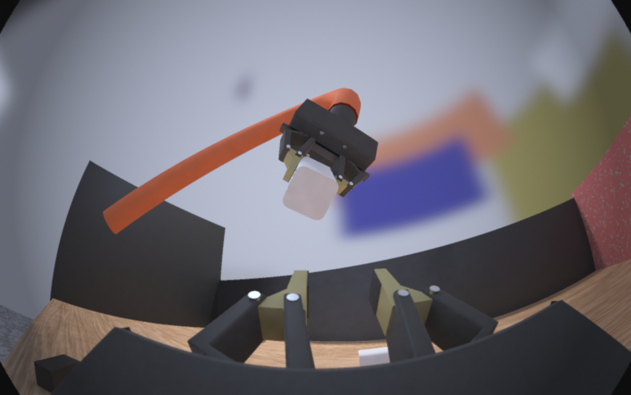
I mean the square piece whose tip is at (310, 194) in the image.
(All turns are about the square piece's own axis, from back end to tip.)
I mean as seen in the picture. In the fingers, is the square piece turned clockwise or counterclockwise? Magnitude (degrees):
Counterclockwise, 4 degrees
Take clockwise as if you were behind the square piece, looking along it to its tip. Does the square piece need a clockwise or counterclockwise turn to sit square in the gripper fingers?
Counterclockwise
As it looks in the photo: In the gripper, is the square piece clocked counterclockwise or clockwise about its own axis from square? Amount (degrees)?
Counterclockwise, 4 degrees
